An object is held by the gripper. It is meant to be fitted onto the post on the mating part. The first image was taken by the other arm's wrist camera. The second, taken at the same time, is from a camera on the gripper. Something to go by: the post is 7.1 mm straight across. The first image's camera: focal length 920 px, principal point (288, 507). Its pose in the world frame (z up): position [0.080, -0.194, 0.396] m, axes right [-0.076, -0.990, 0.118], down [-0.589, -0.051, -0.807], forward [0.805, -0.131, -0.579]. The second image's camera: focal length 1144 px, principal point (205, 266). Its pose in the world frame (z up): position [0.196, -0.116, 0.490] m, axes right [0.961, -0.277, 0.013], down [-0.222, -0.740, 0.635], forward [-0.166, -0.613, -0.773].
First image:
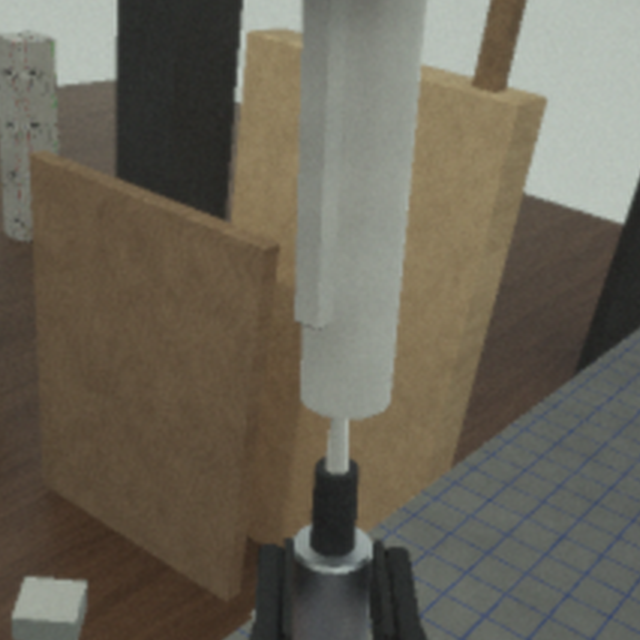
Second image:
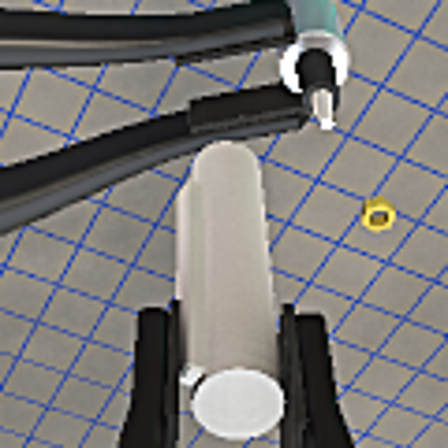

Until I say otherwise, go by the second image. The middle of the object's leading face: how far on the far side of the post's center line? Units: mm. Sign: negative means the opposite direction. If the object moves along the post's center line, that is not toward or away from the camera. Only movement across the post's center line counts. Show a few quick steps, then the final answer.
The second image: leading end at (225, 170), post at (326, 123)
The first image: leading end at (345, 398), post at (340, 410)
Let g be the gap along the axis, d the offset away from the second image's camera, and s the offset to the right in the second image
s ≈ -16.6 mm
In the second image it looks 3.6 mm out along the axis: 0.46 g + 0.89 d + 0.09 s = 3.6
In the first image it looks 1.4 mm out along the axis: 0.88 g + 0.01 d + 0.48 s = 1.4
Solving: g = 10.6 mm, d = 0.2 mm
Final answer: 0.2
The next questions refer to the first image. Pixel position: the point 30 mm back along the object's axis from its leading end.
(361, 127)
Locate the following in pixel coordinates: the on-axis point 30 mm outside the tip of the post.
(352, 189)
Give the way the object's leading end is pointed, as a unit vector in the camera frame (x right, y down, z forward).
[-0.02, 0.82, 0.57]
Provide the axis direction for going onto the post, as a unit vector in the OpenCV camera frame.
[-0.02, 0.82, 0.57]
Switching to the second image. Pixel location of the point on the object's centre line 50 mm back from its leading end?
(237, 374)
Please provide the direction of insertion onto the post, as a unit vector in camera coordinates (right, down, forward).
[-0.01, -0.55, 0.83]
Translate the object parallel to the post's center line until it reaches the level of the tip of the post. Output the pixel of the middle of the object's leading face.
(224, 138)
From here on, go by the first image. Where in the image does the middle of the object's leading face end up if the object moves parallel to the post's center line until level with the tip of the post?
(340, 476)
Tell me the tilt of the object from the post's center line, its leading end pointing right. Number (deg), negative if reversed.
0
